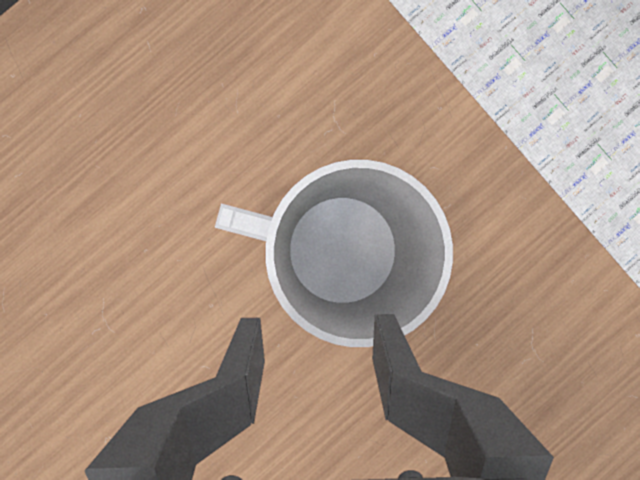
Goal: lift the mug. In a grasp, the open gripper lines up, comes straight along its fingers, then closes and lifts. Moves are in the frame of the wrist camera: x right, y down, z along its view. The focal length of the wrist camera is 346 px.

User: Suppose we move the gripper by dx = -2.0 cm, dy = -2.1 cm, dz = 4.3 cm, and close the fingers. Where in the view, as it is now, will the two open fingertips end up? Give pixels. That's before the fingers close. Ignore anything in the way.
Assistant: (237, 271) and (319, 269)

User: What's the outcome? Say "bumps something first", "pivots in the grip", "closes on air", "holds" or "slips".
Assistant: holds

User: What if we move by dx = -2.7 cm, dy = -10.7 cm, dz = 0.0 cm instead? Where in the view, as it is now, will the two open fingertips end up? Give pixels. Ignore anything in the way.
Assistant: (188, 43) and (298, 41)

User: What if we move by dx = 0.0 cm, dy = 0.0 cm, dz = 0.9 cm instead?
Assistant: (266, 333) and (369, 330)

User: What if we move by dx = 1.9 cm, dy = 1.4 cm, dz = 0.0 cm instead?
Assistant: (314, 377) and (424, 375)

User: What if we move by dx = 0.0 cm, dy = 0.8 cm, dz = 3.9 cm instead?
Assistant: (276, 332) and (360, 330)

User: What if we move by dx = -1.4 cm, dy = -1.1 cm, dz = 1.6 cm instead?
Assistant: (235, 302) and (333, 300)

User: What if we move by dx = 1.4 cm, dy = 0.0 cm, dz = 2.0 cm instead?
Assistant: (304, 326) and (399, 324)

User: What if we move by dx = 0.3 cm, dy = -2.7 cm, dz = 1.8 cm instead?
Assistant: (277, 263) and (373, 261)
